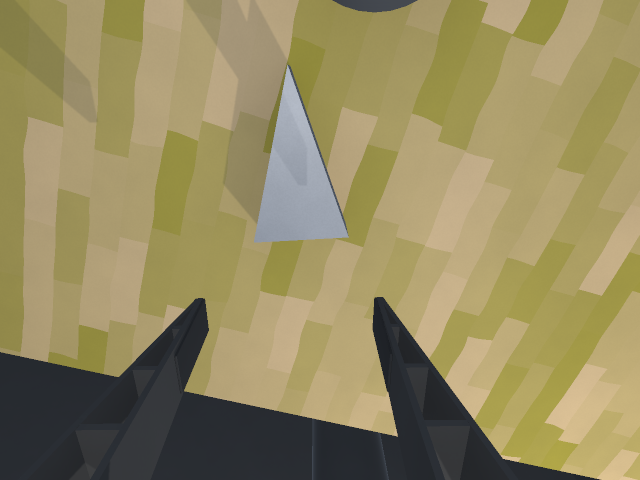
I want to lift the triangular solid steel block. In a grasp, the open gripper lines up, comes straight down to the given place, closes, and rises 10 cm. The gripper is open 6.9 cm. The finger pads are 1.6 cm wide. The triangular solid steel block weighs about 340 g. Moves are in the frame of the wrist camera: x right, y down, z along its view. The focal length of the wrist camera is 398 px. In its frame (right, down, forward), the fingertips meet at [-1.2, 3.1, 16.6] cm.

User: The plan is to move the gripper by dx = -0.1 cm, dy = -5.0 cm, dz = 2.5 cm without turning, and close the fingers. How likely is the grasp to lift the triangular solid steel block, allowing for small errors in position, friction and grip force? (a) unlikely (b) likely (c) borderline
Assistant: c

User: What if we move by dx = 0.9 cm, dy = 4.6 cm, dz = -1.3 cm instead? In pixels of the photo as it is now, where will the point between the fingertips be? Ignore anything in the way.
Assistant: [311, 440]

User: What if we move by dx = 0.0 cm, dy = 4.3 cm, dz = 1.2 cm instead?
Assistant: [292, 406]
